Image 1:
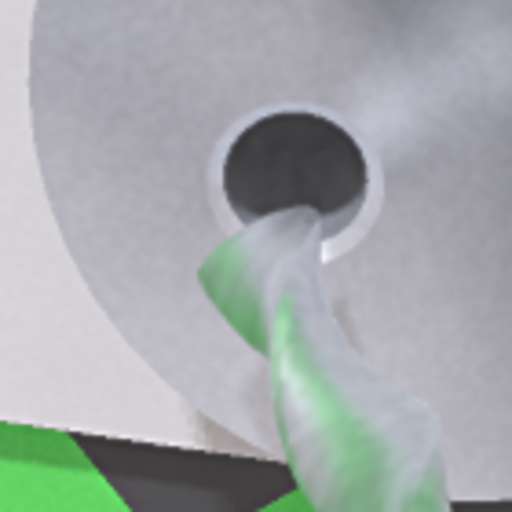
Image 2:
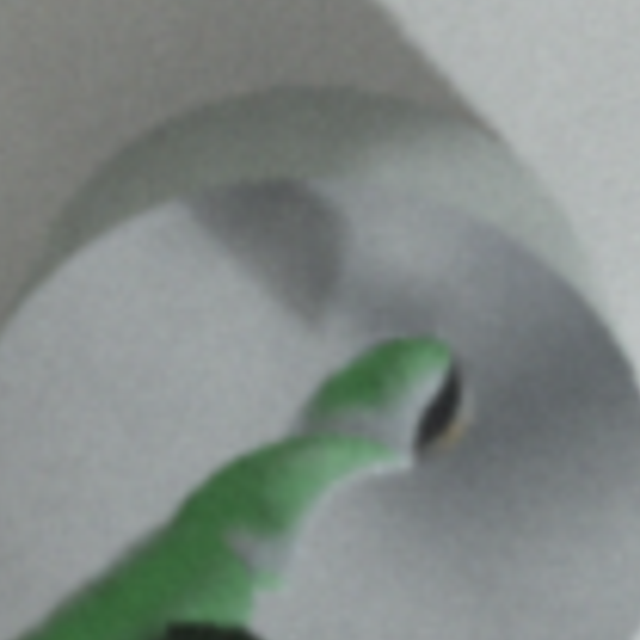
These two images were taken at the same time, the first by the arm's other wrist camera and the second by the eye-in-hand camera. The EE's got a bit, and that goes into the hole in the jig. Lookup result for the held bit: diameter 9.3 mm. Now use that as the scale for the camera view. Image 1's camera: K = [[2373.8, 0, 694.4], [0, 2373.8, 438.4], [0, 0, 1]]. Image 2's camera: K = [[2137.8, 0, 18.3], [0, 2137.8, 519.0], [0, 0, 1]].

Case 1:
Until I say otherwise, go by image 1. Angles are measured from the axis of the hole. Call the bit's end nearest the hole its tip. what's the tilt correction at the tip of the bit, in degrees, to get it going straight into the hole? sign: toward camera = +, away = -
-10°
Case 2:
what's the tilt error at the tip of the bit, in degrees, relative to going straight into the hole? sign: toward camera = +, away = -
+10°
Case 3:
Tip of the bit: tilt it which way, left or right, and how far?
19° to the right
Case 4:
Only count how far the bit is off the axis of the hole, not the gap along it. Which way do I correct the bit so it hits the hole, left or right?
right
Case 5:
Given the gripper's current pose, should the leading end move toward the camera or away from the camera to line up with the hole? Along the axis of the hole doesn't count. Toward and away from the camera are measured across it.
Toward
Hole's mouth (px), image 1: (295, 185)
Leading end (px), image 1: (259, 248)
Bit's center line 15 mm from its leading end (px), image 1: (329, 378)
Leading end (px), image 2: (412, 380)
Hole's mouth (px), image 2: (401, 399)
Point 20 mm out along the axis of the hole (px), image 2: (408, 491)
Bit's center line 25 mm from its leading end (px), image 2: (292, 491)
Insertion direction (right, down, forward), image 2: [0.14, -0.39, 0.91]
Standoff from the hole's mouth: 5.0 mm
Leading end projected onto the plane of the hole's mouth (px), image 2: (410, 360)
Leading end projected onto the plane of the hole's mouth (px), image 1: (261, 219)
